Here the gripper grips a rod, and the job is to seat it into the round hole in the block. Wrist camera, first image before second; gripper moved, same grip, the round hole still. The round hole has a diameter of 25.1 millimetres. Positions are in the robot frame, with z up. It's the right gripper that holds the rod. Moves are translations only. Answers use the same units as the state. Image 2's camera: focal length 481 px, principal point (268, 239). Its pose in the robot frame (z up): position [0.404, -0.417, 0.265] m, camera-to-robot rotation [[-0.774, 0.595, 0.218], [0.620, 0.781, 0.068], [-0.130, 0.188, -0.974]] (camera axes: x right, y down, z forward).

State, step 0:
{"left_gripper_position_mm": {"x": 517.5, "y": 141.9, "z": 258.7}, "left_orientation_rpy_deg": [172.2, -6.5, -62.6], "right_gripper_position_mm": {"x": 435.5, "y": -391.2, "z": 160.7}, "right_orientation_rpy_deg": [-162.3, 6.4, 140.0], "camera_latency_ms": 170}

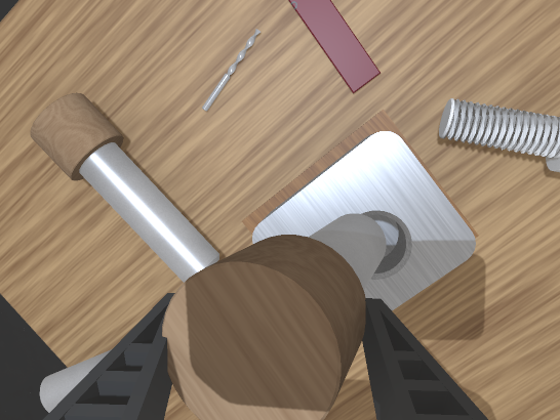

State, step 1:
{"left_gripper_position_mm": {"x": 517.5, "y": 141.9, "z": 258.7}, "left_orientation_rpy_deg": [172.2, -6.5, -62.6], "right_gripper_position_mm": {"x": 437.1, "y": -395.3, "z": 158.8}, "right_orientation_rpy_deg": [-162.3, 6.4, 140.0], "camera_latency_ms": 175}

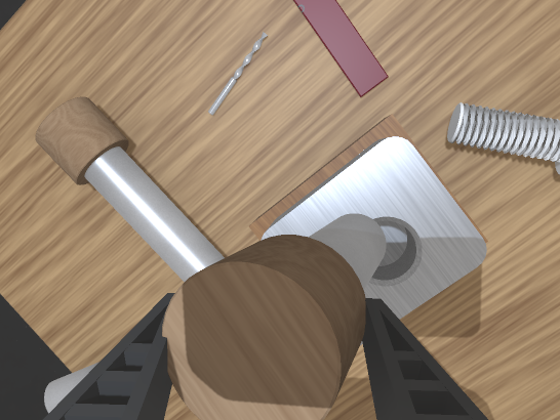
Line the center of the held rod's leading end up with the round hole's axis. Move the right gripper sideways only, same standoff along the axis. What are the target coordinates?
{"x": 429.9, "y": -384.6, "z": 158.8}

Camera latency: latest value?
175 ms

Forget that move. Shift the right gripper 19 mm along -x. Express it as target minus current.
{"x": -19.0, "y": 0.0, "z": 0.0}
